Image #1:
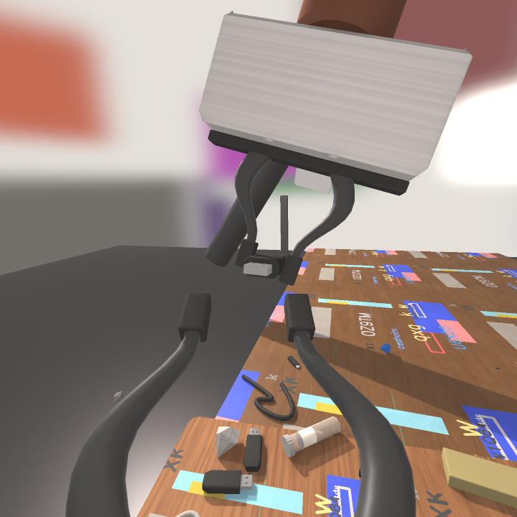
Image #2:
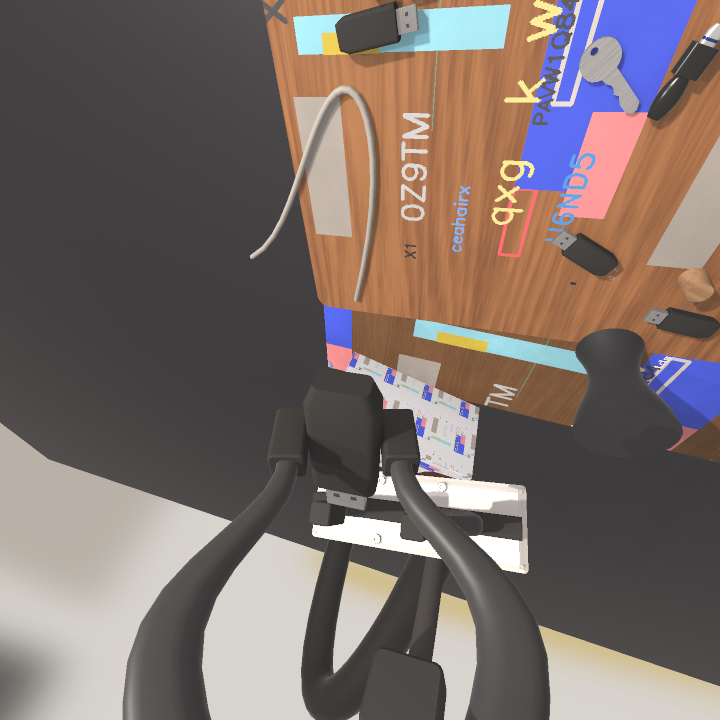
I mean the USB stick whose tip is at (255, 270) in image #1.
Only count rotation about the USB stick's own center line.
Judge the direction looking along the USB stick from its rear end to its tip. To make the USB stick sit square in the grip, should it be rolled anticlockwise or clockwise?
Anticlockwise
